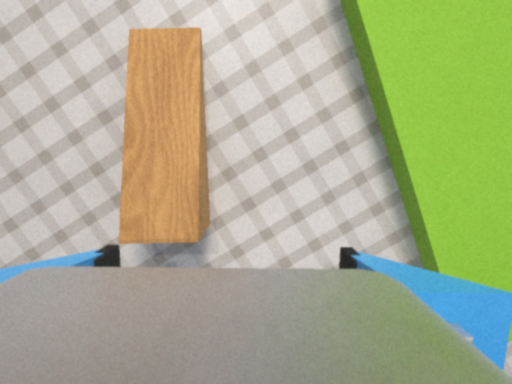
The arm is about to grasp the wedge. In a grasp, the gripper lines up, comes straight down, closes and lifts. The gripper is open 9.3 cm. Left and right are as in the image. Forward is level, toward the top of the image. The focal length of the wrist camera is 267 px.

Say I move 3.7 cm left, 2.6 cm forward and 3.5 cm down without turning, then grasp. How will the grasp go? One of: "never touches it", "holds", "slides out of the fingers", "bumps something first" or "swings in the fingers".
holds

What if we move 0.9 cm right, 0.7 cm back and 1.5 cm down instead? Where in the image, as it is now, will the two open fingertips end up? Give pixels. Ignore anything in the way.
(156, 264) and (347, 265)

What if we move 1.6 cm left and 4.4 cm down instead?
(130, 232) and (288, 234)

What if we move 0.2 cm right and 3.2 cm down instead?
(154, 238) and (324, 240)

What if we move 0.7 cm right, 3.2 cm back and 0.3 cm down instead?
(145, 325) and (348, 327)
